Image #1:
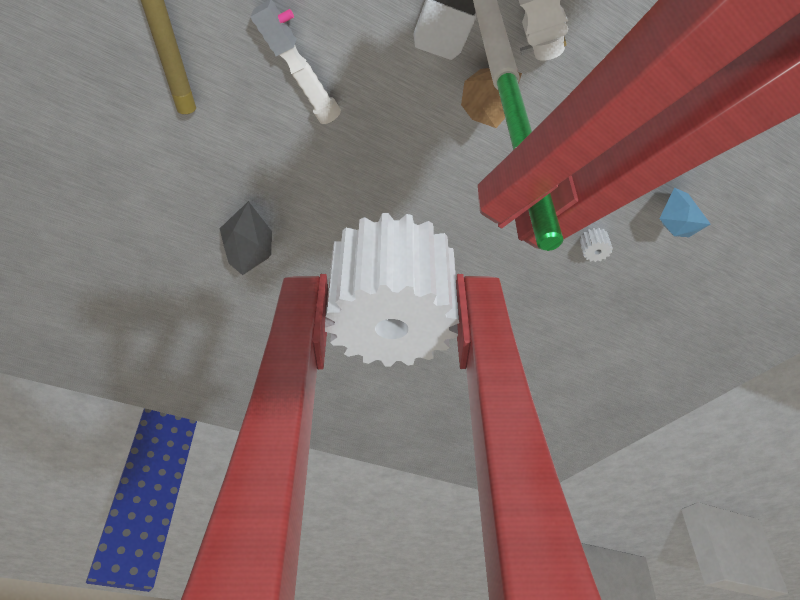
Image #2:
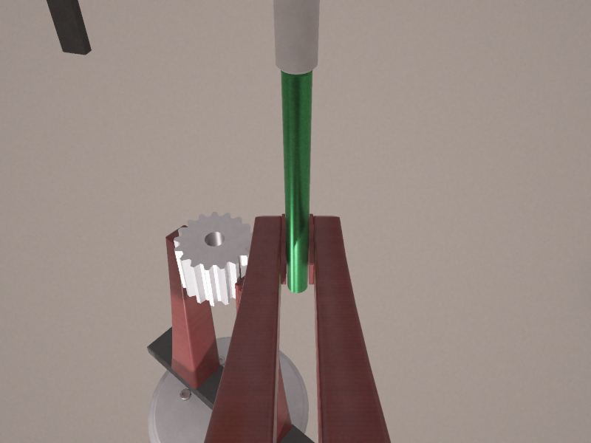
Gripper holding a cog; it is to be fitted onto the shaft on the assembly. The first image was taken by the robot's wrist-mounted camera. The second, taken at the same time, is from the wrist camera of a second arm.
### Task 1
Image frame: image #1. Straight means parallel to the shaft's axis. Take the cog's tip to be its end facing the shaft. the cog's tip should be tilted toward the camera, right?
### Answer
yes
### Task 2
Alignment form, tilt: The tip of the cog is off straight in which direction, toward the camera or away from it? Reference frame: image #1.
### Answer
The tip is off straight by 2° away from the camera.
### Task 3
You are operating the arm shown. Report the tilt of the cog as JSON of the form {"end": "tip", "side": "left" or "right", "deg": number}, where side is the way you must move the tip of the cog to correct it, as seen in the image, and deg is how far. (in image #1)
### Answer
{"end": "tip", "side": "left", "deg": 2}
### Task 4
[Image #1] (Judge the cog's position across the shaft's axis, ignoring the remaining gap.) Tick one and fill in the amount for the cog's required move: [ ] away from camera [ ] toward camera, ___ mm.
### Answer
Away from camera, 6 mm
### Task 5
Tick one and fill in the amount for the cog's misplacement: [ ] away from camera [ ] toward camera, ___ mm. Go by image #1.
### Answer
Toward camera, 6 mm
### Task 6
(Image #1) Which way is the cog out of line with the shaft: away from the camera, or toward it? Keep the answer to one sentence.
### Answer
It is out of line toward the camera.
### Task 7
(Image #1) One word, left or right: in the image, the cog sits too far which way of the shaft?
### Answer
left
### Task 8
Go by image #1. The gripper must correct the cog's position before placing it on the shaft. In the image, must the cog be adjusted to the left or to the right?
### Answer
To the right
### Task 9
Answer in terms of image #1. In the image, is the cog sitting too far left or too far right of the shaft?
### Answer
Left
